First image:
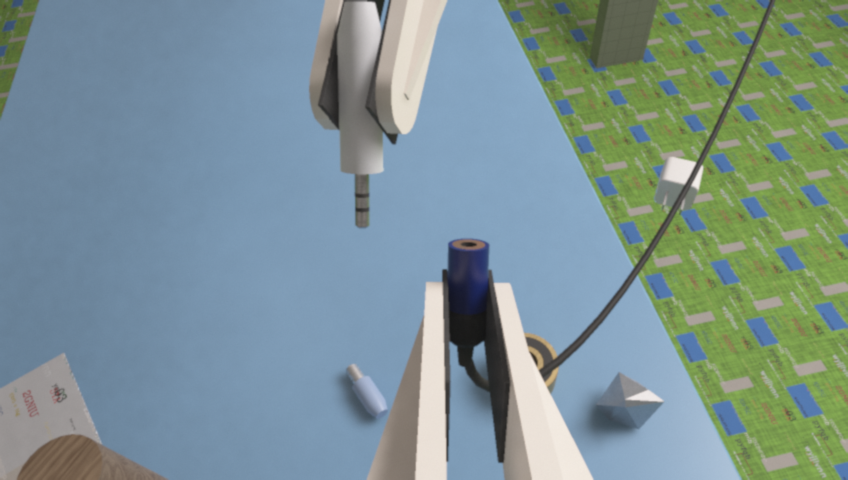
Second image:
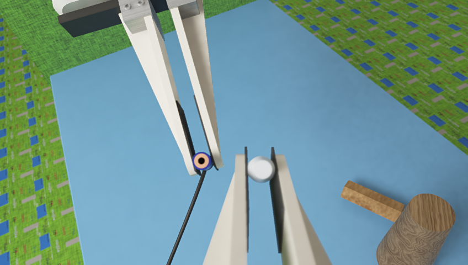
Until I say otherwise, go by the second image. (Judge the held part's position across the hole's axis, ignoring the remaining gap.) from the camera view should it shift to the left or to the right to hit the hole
to the left
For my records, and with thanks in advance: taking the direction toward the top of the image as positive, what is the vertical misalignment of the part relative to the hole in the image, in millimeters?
-4.2 mm
